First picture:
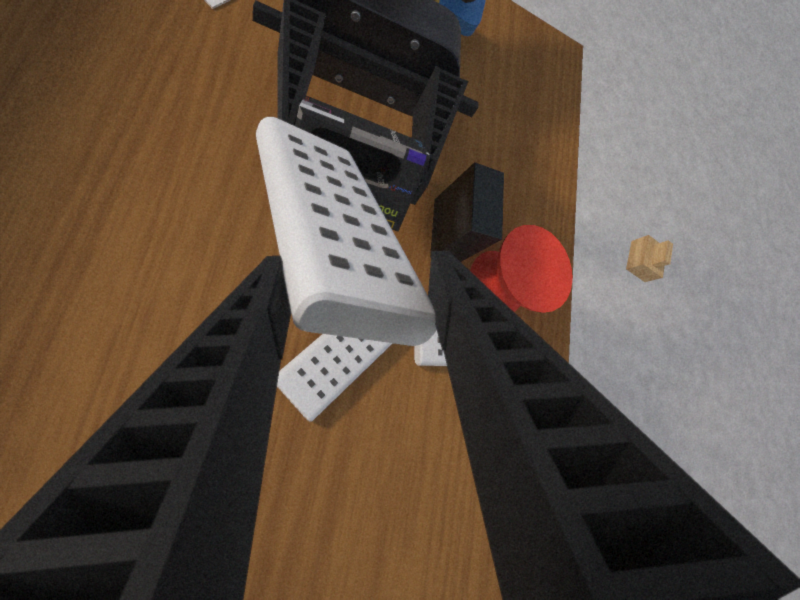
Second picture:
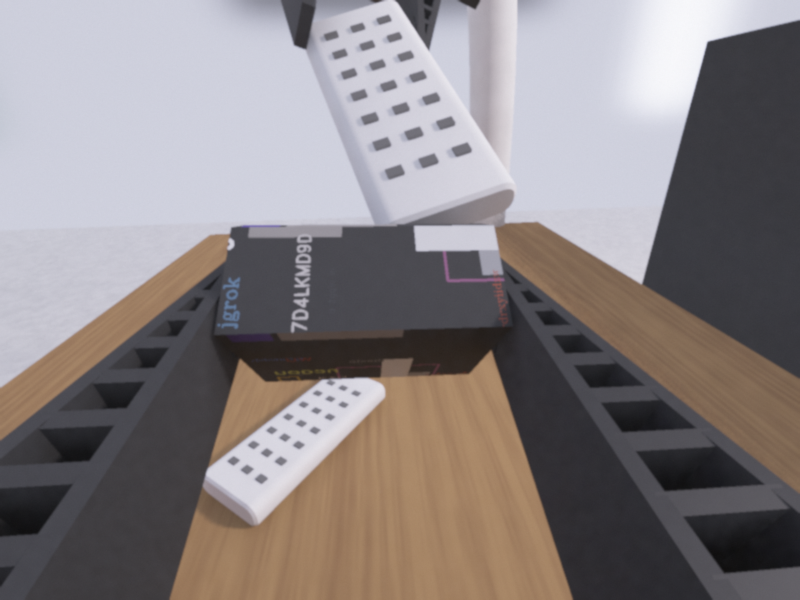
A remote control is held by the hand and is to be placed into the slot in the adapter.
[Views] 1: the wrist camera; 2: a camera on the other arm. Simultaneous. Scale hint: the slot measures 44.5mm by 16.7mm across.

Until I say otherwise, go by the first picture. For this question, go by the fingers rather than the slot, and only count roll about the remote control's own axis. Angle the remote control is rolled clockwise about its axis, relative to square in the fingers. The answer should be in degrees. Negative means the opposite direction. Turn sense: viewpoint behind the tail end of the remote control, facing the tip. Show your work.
Across its tip, its midline runs from x=260, y=127 to x=346, y=164
Square in the fingers, that would run from x=258, y=152 to x=350, y=142
So it's rolled about 30° clockwise
Answer: 30
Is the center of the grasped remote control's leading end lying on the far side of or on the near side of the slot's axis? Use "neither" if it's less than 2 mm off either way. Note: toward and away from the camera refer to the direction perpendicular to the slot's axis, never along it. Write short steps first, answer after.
The first picture: tip at x=306, y=147, slot at x=354, y=159
The second picture: tip at x=450, y=219, slot at x=375, y=248
Let g be the gap along the axis, d the offset away from the first picture's camera, and s the offset to the right in the first picture
s ≈ -21.1 mm
In the first picture it looks -4.6 mm out along the axis: 0.29 g + 0.94 d + 0.19 s = -4.6
In the second picture it looks 7.4 mm out along the axis: 0.84 g - 0.53 d + 0.09 s = 7.4
Solving: g = 8.9 mm, d = -3.4 mm
Answer: Near side
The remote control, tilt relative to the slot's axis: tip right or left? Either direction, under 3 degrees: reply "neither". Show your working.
Tip at x=306, y=147
50 mm back along its center line: x=331, y=211
If it were straight, that would be at x=292, y=192
The difference has a component of 40.8 px right
At about 3.17 px/mm, that's 40.8 / 3.17 = 12.9 mm
Its tail end leans asin(12.9 / 50) = 15° that way, so its tip points left
Answer: Left
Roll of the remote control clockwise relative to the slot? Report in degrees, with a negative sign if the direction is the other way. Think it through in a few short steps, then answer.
Across its tip, its midline runs from x=260, y=127 to x=346, y=164
Matched to the slot, that would run from x=258, y=134 to x=348, y=158
So it's rolled about 9° clockwise
Answer: 9
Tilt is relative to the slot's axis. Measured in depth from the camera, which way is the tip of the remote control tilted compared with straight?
Toward the camera
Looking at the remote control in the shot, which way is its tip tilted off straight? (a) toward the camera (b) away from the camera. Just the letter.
a
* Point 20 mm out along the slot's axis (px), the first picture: x=355, y=174
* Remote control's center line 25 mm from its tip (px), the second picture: x=419, y=159
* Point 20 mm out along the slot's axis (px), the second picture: x=373, y=189
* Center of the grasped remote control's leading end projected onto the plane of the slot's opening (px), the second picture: x=454, y=246
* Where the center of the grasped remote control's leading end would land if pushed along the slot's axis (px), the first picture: x=308, y=141
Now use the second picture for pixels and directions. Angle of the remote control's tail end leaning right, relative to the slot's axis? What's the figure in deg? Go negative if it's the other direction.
-16
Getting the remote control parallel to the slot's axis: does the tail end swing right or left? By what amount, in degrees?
Right, 16 degrees
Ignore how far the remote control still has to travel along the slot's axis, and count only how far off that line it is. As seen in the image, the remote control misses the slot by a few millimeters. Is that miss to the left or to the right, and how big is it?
To the right, 21.2 mm
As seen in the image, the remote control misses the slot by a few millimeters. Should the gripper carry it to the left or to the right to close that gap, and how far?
To the left, 21.2 mm
